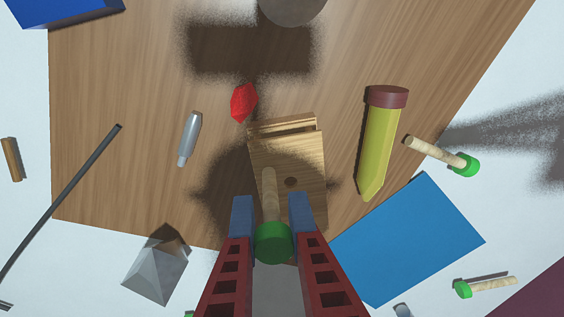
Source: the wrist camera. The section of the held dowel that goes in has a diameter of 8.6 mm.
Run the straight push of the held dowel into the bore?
No. Move the held dowel 13.3 mm right and 11.2 mm away from the camera. Then guide it straight in.
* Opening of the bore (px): (290, 182)
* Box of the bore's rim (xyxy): [283, 176, 297, 188]
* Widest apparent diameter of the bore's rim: 14 px
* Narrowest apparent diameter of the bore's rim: 11 px
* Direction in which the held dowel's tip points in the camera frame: [-0.08, -0.47, 0.88]
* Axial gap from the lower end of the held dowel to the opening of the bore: 1.7 mm
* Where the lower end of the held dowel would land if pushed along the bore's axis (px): (268, 171)
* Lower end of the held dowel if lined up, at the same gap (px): (291, 184)
